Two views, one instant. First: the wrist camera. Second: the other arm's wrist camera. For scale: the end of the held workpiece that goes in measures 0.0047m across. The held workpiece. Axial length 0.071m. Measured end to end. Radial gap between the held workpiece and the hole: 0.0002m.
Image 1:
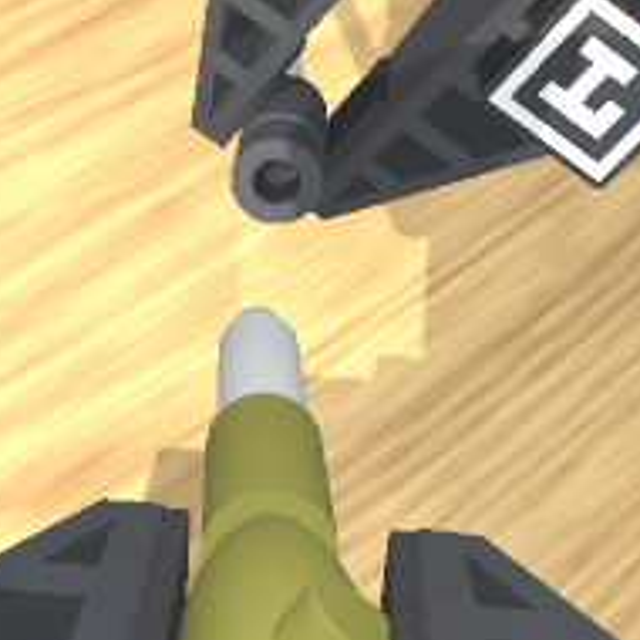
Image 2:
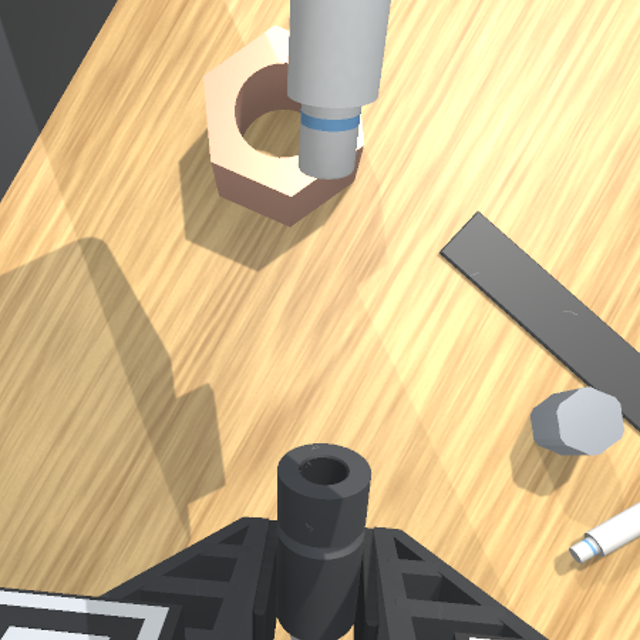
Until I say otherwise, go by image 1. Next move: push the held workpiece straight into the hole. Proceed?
No. Tilt the held workpiece's tail end 3° left and 11° farther from the camera, pivoting on its tip. Move the held workpiece 2.4 mm closer to the camera. Then guide it straight in.
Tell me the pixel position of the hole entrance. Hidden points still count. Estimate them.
[276, 182]
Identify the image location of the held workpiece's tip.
[257, 330]
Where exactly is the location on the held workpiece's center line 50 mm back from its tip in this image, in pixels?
[272, 594]
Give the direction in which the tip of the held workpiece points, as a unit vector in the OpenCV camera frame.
[0.05, -0.28, 0.96]
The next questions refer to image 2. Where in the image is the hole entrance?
[324, 469]
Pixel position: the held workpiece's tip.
[325, 168]
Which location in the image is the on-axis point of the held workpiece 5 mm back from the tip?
[331, 103]
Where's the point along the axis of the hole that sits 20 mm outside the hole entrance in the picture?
[335, 290]
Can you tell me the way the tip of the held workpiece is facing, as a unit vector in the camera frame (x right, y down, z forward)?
[-0.01, 0.72, 0.69]
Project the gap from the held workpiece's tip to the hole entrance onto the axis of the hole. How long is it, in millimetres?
29.9 mm
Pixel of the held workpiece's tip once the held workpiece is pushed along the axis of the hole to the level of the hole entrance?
[312, 458]
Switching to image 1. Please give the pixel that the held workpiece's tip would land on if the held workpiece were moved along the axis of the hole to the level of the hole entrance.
[275, 202]
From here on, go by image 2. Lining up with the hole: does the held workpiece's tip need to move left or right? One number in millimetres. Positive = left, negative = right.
-1.4
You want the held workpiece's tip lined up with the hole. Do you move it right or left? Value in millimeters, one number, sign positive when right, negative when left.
1.4
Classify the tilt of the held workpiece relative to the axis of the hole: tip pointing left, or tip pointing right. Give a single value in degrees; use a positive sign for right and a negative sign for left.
-2
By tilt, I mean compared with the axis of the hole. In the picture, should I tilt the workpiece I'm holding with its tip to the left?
No
